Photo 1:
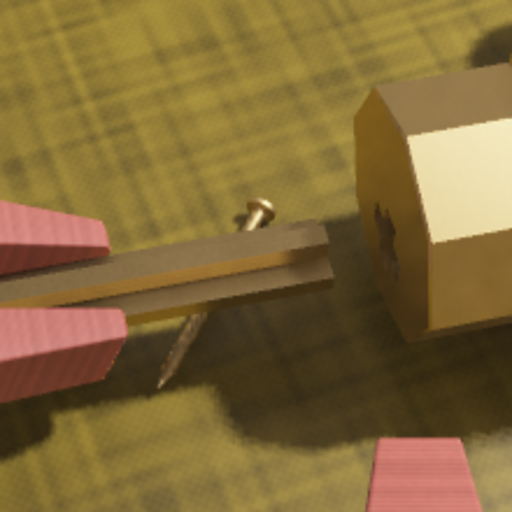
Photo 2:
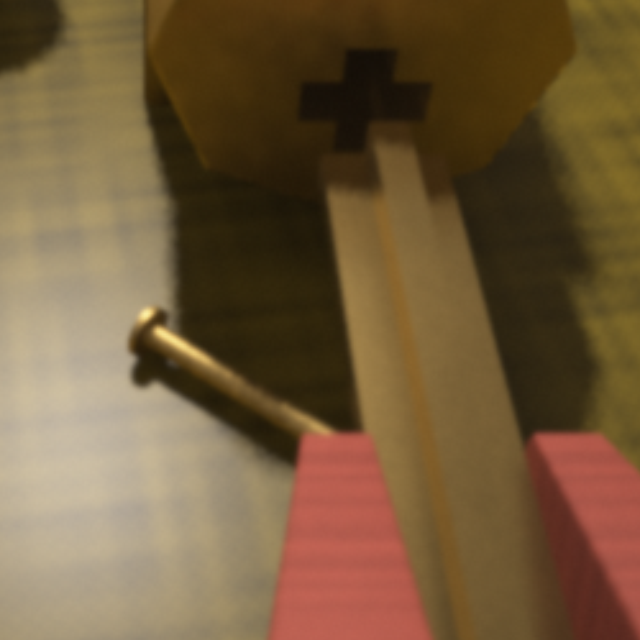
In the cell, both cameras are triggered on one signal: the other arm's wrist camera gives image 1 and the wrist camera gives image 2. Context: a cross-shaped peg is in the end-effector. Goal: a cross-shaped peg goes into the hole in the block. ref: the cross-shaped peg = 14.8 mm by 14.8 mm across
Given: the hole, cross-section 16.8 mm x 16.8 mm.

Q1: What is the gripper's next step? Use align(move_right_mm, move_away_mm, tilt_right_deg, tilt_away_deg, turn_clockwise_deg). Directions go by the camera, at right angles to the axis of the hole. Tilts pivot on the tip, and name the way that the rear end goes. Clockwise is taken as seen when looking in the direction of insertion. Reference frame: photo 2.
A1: align(-0.2, 0.1, 0, 0, 0)
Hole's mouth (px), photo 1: (386, 241)
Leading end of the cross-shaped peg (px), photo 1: (324, 253)
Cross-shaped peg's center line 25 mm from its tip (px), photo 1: (205, 274)
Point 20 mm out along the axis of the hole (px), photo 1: (293, 258)
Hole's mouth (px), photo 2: (364, 101)
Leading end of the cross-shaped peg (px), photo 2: (380, 169)
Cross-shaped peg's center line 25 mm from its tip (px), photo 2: (412, 322)
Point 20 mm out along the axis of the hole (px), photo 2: (386, 206)
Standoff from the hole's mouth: 13.5 mm
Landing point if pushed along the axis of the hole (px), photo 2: (365, 100)
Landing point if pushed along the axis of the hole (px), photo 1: (387, 241)
